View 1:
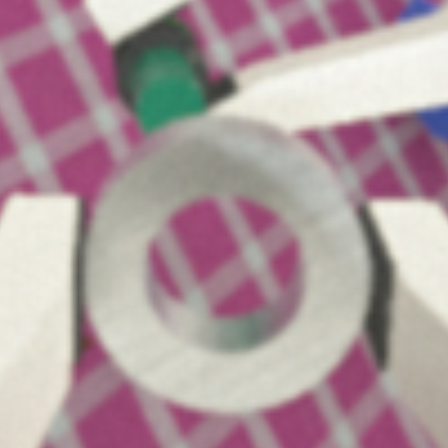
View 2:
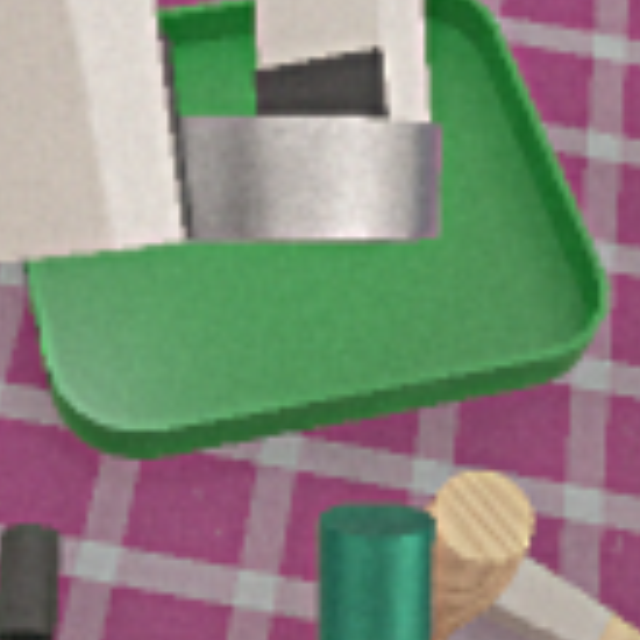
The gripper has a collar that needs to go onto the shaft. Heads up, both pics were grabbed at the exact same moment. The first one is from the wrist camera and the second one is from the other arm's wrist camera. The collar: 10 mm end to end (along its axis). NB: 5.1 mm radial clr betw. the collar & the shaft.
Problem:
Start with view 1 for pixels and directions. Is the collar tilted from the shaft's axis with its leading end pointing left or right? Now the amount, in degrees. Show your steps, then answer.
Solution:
Leading end at [223, 244]
10 mm back along its center line: [225, 274]
If it were straight, that would be at [231, 270]
The difference has a component of 6.9 px left
At about 7.53 px/mm, that's 6.9 / 7.53 = 0.9 mm
Its rear end leans asin(0.9 / 10) = 5° that way, so its leading end points right
=> right, 5°

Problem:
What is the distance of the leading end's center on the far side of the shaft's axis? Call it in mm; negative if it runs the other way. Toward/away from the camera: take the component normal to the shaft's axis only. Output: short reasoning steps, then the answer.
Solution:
View 1: leading end at [223, 244], shaft at [170, 111]
View 2: leading end at [240, 237], shaft at [376, 519]
Let g be the gap along the axis, d the offset away from view 1's camera, and s the offset to the right in view 1
s ≈ 2.3 mm
In view 1 it looks 19.7 mm out along the axis: 0.24 g + 0.97 d - 0.02 s = 19.7
In view 2 it looks 26.7 mm out along the axis: 0.95 g + 0.05 d - 0.3 s = 26.7
Solving: g = 28.1 mm, d = 13.4 mm
=> 13.4

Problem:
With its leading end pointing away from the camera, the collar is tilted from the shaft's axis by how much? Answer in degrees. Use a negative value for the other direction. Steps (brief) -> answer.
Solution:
Leading end at [223, 244]
10 mm back along its center line: [225, 274]
If it were straight, that would be at [231, 270]
The difference has a component of 1.5 px away from the camera
At about 7.36 px/mm, that's 1.5 / 7.36 = 0.2 mm
Its rear end leans asin(0.2 / 10) = 1° that way, so its leading end points toward the camera
=> -1

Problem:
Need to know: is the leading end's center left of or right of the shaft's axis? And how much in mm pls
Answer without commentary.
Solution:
right, 2.3 mm
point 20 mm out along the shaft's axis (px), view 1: [178, 143]
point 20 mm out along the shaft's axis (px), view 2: [381, 321]
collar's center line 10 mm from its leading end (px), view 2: [240, 131]
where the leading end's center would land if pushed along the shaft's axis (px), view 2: [240, 515]
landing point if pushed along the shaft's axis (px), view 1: [205, 184]

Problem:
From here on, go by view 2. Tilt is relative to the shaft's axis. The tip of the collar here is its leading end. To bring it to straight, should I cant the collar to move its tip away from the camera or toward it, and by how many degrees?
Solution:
Tip away from the camera, 5°

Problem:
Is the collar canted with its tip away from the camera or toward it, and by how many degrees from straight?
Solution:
Tip toward the camera, 5°
